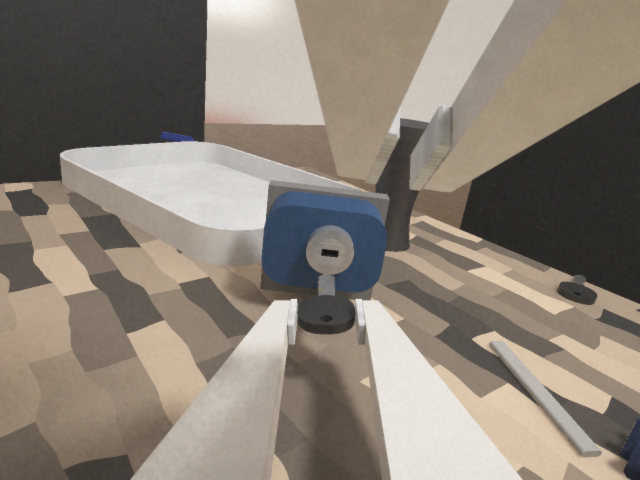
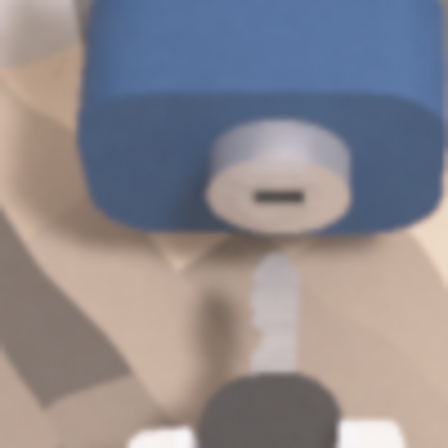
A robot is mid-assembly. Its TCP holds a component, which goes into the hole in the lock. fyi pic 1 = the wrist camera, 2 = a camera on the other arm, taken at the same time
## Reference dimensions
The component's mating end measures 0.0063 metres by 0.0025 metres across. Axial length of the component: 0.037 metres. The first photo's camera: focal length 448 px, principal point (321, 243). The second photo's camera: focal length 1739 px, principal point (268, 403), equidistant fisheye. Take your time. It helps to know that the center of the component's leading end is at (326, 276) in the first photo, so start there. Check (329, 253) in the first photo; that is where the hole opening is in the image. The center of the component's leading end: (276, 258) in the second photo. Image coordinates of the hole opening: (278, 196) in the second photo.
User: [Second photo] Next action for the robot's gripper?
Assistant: Roll the component 7.3 degrees clockwise, as seen from its back end. Move the component 8.1 mm nearer to the camera. Then slide it straight in.
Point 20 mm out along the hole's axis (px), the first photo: (330, 275)
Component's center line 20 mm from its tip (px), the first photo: (326, 302)
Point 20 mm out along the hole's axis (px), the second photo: (275, 329)
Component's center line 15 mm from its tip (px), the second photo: (273, 356)
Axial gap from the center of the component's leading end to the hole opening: 4.8 mm
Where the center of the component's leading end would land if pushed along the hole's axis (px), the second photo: (277, 228)
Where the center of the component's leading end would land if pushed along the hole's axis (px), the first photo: (326, 271)
